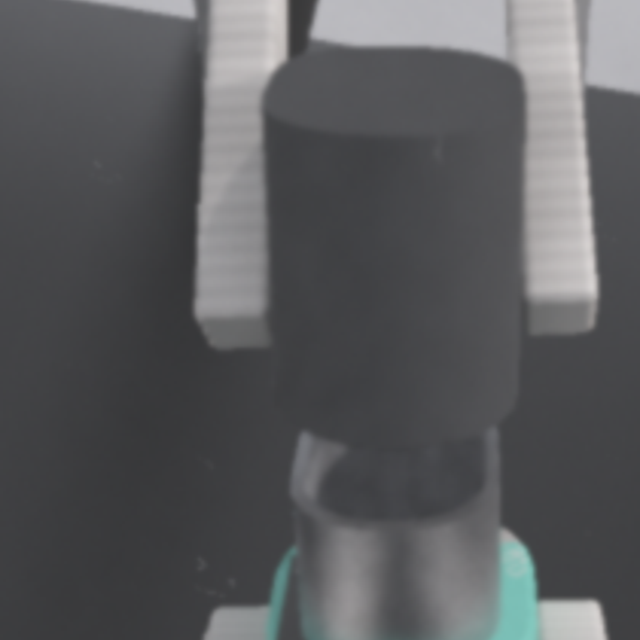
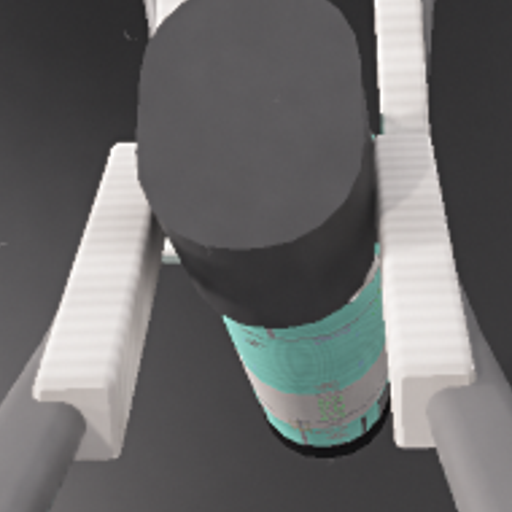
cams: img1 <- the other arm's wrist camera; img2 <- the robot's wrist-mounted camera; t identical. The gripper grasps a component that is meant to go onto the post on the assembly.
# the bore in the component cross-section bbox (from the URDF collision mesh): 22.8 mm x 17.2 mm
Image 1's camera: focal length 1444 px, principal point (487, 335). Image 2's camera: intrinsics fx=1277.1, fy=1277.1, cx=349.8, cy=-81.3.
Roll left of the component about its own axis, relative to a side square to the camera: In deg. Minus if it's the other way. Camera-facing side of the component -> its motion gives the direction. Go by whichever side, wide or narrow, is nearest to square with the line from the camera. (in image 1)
2

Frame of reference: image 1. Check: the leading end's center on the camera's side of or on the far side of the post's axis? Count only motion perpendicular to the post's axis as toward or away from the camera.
far side

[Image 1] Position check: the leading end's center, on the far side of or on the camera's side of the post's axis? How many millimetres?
7 mm to the far side

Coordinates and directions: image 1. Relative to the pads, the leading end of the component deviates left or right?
left

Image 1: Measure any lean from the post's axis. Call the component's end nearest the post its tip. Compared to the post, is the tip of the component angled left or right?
Left.

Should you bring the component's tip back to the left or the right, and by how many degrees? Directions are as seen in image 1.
The right, 2°
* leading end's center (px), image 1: (397, 375)
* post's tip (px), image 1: (397, 456)
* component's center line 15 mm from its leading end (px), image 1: (397, 203)
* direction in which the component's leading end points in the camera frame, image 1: [-0.02, 0.91, 0.42]
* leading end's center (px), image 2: (280, 204)
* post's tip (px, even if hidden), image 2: (282, 157)
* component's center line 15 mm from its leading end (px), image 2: (262, 148)
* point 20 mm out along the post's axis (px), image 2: (266, 78)
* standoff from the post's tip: 4 mm
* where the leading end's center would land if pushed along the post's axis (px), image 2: (283, 217)
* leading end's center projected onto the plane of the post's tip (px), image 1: (399, 417)

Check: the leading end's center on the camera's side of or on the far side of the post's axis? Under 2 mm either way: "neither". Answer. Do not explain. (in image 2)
camera's side

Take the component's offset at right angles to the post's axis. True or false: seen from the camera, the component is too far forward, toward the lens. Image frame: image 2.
True
